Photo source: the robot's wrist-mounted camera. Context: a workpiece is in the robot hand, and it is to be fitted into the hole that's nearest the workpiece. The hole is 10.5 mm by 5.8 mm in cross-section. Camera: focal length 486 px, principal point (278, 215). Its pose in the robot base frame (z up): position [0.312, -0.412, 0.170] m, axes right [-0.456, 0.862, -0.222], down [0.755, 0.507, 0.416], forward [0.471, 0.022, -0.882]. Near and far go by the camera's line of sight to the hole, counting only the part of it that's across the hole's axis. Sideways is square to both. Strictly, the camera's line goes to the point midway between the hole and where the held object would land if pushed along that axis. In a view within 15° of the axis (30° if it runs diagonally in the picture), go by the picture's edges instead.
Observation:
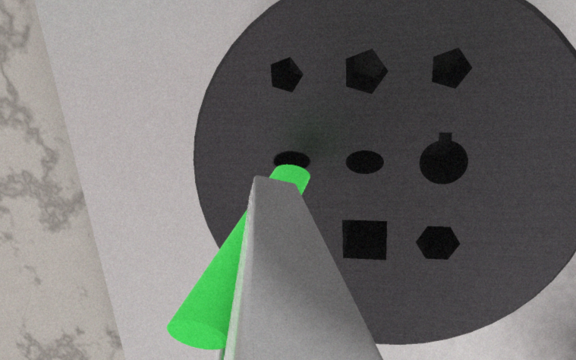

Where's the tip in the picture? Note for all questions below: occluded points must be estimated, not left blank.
(292, 173)
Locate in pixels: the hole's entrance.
(291, 162)
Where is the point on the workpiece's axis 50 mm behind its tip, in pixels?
(231, 276)
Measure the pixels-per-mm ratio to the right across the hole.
3.5
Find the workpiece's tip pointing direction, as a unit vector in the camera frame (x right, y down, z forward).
[0.24, -0.44, 0.87]
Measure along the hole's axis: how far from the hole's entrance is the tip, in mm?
9.5 mm
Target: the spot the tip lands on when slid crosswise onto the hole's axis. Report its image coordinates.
(284, 173)
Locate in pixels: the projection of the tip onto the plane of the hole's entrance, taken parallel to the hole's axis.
(299, 161)
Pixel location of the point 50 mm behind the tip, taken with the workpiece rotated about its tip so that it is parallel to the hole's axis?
(236, 270)
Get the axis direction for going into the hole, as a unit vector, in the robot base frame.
[0.00, 0.00, -1.00]
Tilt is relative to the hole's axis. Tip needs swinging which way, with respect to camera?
Away from the camera.
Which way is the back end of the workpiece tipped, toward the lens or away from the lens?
Away from the lens
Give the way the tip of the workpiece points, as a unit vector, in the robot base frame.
[-0.03, 0.00, -1.00]
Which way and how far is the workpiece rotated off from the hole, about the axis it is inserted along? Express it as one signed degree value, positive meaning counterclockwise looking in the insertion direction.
-9°
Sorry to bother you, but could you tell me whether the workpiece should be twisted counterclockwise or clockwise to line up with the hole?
Counterclockwise
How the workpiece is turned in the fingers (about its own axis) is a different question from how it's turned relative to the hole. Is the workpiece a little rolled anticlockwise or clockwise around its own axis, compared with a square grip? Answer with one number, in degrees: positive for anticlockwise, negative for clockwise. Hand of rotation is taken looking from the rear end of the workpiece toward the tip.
10
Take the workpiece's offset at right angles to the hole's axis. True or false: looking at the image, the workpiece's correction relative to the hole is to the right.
False
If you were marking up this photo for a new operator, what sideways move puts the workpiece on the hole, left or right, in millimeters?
Left, 1.9 mm
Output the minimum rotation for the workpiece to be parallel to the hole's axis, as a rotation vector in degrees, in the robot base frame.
[0, -2, 0]
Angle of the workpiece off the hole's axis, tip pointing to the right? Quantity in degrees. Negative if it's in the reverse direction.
0
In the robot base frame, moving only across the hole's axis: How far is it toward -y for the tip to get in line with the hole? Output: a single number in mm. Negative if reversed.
1.9
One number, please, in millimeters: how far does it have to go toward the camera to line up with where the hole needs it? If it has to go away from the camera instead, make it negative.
-1.3 mm
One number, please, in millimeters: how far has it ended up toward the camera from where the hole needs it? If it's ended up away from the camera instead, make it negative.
+1.3 mm
